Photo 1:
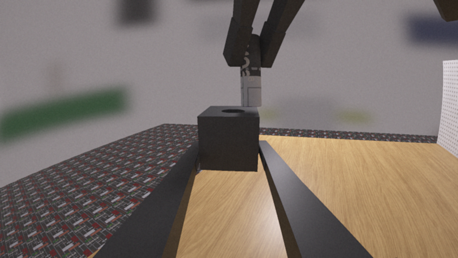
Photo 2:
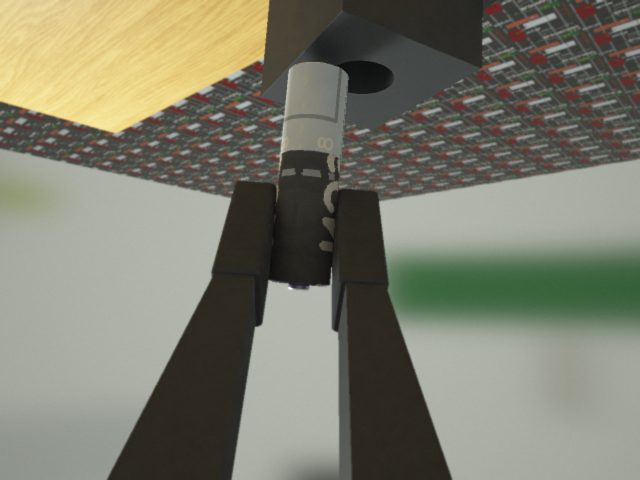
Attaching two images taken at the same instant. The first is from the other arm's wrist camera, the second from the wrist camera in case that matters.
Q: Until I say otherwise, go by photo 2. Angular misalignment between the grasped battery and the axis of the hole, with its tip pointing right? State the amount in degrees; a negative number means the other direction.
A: 1
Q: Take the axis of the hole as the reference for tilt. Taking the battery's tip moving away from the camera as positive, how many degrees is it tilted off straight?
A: -6°
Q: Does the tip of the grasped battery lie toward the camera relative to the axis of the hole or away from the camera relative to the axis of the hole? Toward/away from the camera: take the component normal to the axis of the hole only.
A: toward
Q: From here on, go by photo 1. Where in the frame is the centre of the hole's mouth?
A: (233, 110)
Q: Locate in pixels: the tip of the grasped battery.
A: (251, 106)
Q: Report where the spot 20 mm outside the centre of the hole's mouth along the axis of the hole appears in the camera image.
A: (233, 82)
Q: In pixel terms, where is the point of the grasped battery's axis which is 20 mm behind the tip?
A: (250, 77)
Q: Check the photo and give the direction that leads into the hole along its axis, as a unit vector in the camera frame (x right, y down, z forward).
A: [0.01, 0.97, 0.26]
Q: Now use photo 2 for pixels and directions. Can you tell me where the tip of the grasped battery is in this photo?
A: (318, 74)
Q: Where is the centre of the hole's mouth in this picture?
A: (361, 78)
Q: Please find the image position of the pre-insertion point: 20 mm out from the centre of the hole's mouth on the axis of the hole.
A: (356, 153)
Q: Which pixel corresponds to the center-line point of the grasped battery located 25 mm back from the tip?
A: (309, 177)
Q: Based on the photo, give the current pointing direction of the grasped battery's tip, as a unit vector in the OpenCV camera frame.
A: [0.09, -0.99, 0.07]
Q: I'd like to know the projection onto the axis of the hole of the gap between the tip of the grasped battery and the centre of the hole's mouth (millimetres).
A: 3.6
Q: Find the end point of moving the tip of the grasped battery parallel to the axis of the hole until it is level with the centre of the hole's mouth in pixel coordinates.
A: (319, 60)
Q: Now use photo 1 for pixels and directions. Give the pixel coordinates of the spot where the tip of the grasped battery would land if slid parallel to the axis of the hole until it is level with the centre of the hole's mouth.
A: (251, 111)
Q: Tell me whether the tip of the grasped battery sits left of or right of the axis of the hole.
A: right
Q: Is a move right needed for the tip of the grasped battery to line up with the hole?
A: no
